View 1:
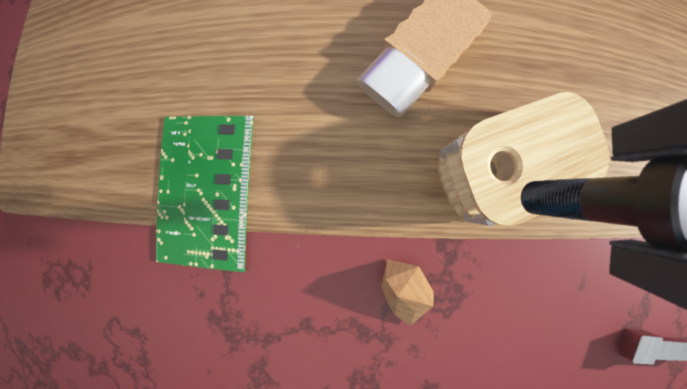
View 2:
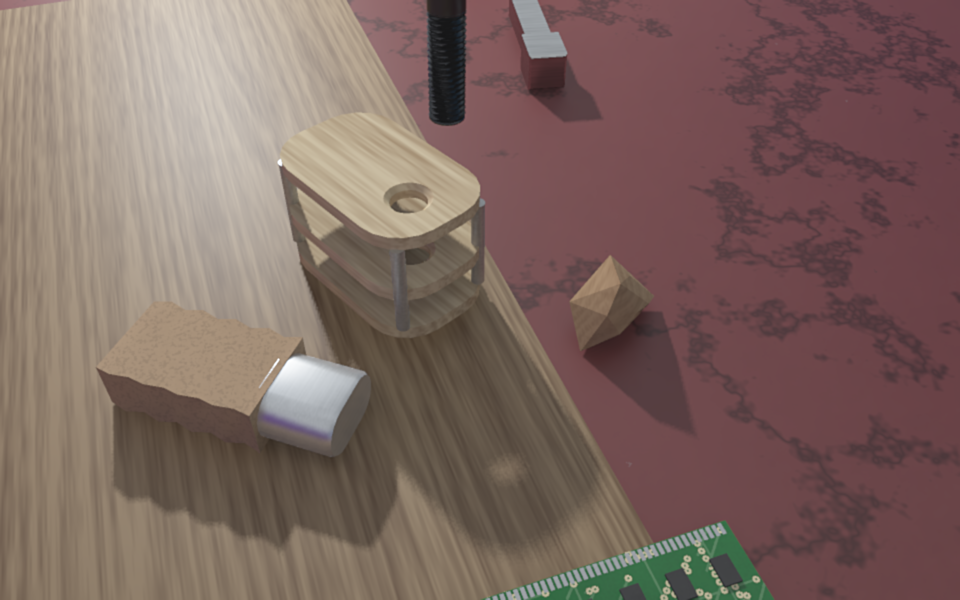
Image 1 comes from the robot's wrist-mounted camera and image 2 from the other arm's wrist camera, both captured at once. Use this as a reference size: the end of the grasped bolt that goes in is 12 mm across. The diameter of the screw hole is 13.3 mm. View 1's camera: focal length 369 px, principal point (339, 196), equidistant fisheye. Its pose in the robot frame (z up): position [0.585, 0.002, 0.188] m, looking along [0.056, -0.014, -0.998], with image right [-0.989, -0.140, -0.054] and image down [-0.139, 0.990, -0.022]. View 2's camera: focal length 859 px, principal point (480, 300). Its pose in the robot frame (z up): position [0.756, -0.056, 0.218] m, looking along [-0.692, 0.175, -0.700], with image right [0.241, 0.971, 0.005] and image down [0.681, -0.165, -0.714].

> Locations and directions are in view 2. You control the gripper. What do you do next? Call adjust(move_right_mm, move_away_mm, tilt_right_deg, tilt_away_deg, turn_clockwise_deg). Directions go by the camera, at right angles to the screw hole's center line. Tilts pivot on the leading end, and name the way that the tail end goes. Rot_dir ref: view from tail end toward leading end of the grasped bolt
adjust(-13.9, -3.2, -1, -3, 0)
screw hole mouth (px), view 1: (505, 165)
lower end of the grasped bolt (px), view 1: (533, 197)
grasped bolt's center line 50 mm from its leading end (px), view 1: (631, 201)
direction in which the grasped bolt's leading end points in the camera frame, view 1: [0.01, -0.01, 1.00]
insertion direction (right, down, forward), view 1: [0.05, 0.02, 1.00]
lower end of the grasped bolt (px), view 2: (447, 117)
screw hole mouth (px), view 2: (408, 197)
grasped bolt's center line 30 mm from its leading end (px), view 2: (446, 26)
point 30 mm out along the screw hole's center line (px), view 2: (403, 121)
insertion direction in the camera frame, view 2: [0.00, 0.71, 0.70]
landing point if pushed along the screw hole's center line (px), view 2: (448, 190)
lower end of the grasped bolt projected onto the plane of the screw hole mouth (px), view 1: (503, 198)
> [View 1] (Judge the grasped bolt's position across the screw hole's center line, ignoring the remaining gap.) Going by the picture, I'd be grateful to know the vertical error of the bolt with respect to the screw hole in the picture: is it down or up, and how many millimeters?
Down, 13.8 mm
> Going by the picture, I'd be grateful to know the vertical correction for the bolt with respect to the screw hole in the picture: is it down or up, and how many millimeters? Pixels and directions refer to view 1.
Up, 13.8 mm
